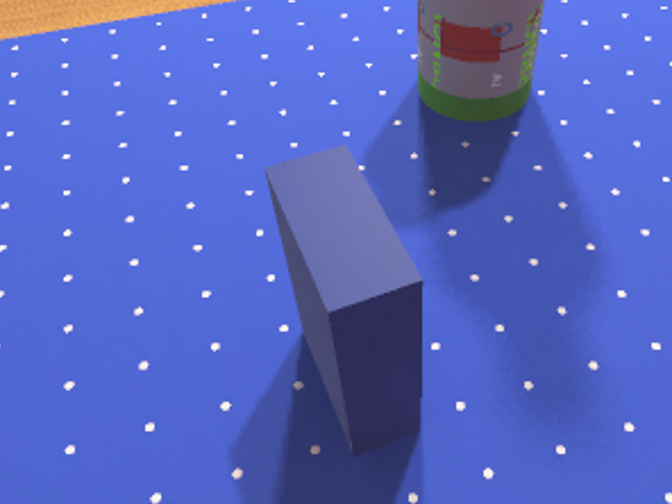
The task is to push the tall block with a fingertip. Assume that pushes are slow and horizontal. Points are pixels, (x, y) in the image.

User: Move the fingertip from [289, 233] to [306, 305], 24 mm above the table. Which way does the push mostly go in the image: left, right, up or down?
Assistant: down

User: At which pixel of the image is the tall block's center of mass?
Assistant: [349, 310]

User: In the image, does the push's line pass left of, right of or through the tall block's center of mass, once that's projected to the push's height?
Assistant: Left of it

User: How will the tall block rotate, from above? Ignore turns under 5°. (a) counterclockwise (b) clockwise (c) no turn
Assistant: a
